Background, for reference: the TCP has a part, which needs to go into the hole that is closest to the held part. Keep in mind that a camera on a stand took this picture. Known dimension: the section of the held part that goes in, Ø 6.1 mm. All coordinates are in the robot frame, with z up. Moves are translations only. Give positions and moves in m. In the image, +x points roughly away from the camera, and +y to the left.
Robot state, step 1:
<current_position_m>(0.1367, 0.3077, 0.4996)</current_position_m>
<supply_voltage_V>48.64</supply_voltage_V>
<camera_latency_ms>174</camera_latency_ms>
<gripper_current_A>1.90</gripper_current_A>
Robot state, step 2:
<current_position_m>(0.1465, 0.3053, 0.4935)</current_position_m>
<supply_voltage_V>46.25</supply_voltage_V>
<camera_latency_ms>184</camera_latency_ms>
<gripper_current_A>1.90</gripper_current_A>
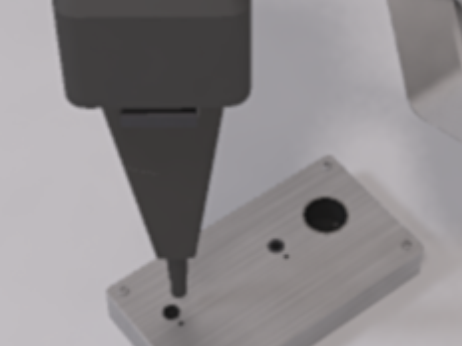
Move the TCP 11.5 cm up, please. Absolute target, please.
(0.1465, 0.3053, 0.6085)
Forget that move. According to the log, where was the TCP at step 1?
(0.1367, 0.3077, 0.4996)
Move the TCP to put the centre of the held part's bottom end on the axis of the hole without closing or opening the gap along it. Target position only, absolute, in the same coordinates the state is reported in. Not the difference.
(0.1439, 0.3084, 0.4935)
